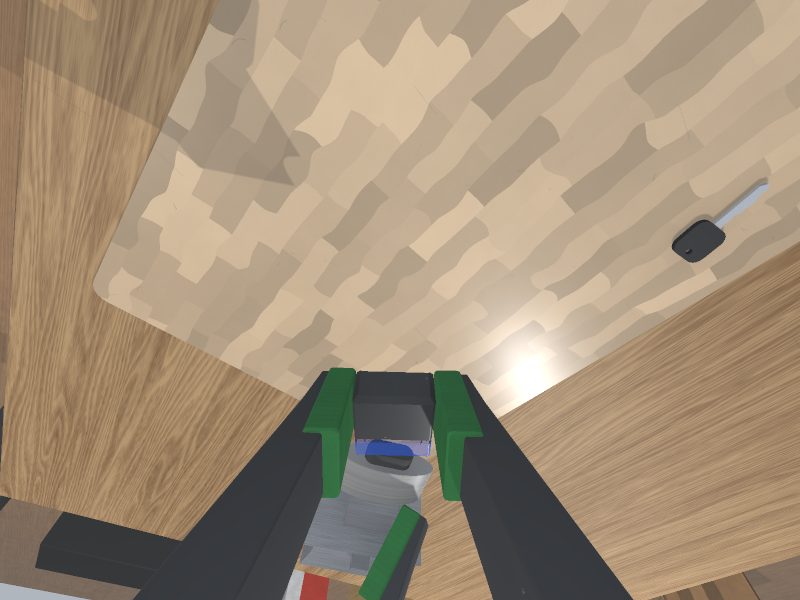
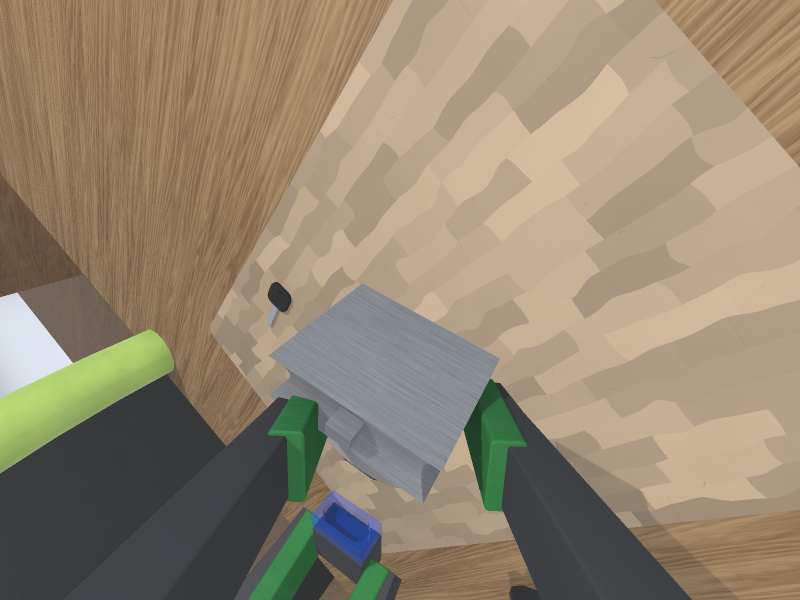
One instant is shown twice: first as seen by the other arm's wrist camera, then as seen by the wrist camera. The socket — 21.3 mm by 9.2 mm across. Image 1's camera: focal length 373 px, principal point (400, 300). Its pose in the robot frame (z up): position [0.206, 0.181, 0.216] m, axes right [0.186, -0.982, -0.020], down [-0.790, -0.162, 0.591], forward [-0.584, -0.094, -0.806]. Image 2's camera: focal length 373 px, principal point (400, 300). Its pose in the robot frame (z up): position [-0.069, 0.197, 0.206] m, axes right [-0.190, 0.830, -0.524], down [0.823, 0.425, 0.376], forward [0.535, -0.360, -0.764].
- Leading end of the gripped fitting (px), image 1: (391, 449)
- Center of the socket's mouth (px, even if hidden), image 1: (393, 438)
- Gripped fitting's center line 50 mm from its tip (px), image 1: (366, 513)
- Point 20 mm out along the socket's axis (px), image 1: (392, 470)
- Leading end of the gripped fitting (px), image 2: (363, 461)
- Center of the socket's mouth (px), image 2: (346, 519)
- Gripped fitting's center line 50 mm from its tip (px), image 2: (386, 382)
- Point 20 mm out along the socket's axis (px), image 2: (343, 489)
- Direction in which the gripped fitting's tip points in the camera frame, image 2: [-0.20, 0.75, 0.63]
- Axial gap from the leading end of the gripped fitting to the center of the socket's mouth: 23.5 mm
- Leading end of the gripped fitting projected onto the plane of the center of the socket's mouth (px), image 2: (364, 497)
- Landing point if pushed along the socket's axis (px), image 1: (392, 413)
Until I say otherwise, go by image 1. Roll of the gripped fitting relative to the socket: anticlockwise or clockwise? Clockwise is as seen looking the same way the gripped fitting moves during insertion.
Anticlockwise
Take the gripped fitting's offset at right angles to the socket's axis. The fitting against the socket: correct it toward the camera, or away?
toward the camera
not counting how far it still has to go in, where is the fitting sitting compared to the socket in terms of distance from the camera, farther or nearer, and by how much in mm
farther, 11.5 mm
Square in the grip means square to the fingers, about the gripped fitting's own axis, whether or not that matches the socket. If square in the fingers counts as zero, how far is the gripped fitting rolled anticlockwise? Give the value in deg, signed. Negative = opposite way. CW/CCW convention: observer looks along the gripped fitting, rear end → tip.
-29
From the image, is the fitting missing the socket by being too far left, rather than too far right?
Yes
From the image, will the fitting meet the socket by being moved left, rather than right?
No
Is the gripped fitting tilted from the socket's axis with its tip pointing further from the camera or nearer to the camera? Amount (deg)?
Further, 3 degrees
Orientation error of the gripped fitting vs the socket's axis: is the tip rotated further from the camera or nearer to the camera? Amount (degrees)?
Further, 3 degrees
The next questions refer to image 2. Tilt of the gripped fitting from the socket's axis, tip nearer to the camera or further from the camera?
Further
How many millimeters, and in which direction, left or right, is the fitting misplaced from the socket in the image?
8.0 mm, right
